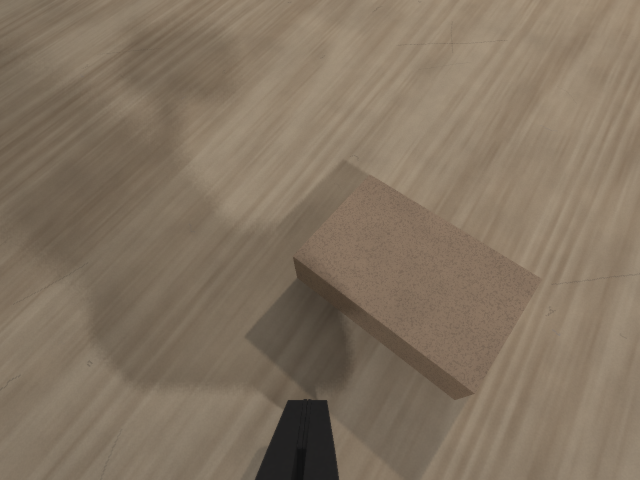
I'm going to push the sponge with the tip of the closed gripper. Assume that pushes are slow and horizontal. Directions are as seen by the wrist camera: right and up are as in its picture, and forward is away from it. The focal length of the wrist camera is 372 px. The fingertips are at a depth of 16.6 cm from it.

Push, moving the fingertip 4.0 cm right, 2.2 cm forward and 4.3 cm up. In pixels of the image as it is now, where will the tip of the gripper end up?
[387, 308]

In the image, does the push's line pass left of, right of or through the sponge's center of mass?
Through it

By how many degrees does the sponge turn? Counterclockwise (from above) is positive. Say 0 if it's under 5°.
0
